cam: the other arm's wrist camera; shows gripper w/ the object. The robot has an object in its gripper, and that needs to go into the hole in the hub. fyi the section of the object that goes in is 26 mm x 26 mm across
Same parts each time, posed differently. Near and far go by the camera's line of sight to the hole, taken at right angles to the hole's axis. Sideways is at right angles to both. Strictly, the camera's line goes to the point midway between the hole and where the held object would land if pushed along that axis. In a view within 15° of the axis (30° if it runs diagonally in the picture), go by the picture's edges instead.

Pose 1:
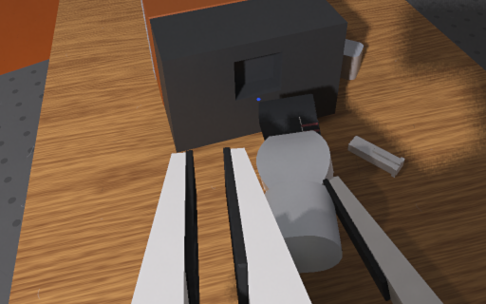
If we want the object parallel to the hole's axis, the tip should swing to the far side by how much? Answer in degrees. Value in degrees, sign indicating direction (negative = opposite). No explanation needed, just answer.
-9
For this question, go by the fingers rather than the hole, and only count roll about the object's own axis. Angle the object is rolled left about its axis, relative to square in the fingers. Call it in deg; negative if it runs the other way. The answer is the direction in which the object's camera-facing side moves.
-5
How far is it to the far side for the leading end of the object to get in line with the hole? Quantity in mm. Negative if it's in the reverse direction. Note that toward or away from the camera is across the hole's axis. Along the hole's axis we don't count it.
-5
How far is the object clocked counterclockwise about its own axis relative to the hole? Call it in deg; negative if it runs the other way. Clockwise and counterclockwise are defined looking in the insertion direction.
12
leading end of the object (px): (290, 116)
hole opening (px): (258, 76)
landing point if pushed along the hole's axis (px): (268, 79)

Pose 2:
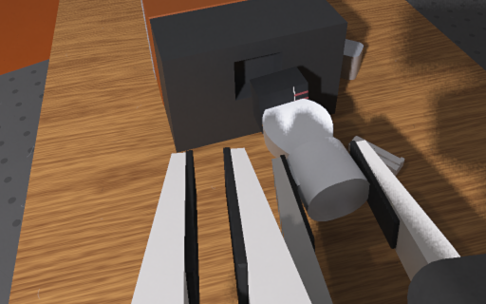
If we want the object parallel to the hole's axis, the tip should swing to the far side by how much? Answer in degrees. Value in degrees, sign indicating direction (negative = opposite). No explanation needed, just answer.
-1
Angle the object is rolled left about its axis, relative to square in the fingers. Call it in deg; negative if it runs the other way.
0
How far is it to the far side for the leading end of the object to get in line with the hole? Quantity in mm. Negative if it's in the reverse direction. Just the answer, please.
-6
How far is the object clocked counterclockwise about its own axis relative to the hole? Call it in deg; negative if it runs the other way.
4
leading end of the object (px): (273, 90)
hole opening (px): (258, 76)
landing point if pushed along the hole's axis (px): (267, 80)

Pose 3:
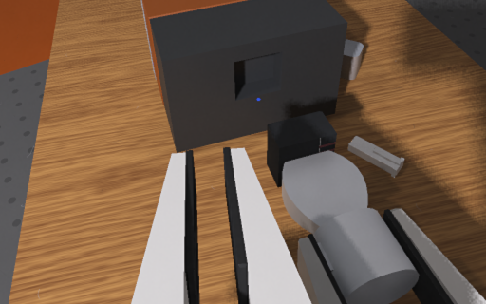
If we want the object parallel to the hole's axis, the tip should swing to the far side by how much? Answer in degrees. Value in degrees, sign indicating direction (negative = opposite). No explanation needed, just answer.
0
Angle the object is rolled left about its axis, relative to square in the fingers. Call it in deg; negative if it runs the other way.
-2
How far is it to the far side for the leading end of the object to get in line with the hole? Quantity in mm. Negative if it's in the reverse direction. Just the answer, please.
0
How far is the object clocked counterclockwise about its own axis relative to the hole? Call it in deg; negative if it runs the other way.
0
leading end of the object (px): (292, 136)
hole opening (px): (258, 76)
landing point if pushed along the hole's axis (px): (258, 76)

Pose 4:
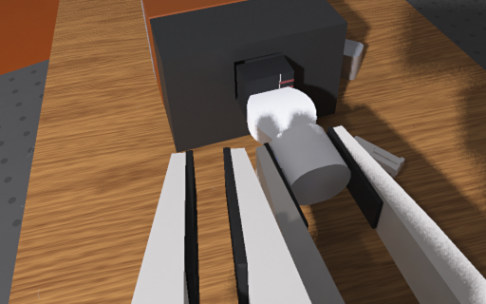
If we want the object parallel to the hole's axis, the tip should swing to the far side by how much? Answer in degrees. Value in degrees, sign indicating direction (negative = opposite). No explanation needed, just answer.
0
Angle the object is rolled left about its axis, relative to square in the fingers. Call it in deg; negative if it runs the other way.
0
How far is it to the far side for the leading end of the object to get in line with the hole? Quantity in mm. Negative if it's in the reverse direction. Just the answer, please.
0
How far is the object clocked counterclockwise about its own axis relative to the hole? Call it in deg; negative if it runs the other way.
0
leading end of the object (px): (259, 78)
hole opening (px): (258, 76)
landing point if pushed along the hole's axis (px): (258, 76)

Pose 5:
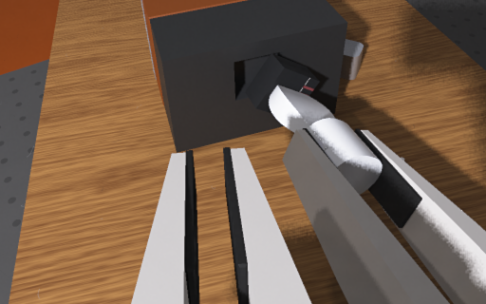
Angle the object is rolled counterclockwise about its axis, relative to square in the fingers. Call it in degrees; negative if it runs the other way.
-14
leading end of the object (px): (275, 78)
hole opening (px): (258, 76)
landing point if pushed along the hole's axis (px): (272, 74)

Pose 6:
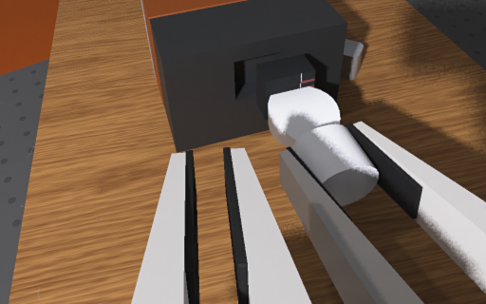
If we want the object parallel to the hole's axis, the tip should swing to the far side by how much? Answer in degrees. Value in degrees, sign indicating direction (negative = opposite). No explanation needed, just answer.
0
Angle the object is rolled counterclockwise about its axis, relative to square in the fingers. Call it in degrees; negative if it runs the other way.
0
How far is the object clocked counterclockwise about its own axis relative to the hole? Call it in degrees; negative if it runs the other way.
0
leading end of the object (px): (278, 77)
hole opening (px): (258, 76)
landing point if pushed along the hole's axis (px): (273, 69)

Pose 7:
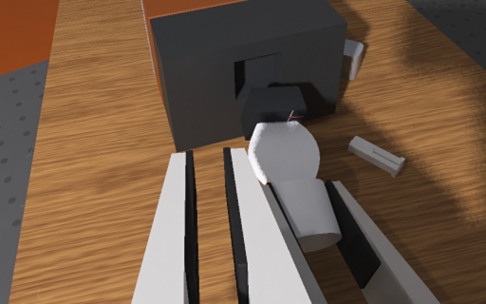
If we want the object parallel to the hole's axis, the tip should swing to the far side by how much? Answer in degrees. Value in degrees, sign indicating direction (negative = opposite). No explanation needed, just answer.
10
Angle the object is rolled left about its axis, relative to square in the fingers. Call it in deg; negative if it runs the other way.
9
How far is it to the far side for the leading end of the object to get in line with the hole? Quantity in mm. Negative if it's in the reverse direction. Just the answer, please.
-5
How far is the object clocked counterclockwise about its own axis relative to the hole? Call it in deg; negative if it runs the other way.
-9
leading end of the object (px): (268, 101)
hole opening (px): (258, 76)
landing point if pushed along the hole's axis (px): (258, 84)

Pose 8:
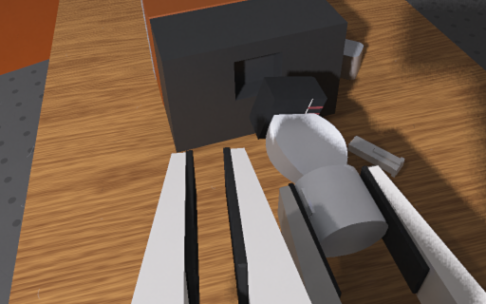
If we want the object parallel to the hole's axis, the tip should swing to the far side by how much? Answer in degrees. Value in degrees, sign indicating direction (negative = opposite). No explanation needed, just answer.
4
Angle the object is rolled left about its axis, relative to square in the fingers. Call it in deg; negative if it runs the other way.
-15
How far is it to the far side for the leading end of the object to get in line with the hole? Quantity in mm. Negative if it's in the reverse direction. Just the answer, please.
10
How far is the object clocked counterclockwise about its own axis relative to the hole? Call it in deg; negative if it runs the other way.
-15
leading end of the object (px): (280, 95)
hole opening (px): (258, 76)
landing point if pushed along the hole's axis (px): (259, 61)
